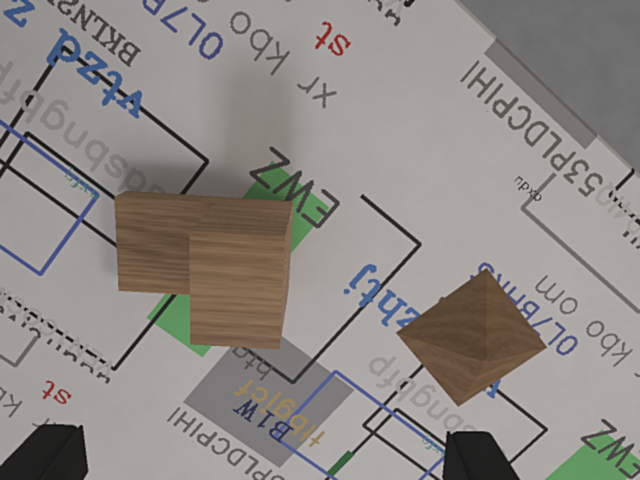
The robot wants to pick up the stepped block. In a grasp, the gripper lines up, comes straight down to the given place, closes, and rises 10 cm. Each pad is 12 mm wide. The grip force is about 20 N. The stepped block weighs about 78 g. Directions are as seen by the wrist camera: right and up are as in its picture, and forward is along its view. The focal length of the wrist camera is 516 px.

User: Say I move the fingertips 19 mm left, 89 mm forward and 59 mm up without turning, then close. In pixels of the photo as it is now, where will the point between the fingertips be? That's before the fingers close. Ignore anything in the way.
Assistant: (241, 204)

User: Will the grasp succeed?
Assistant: No.
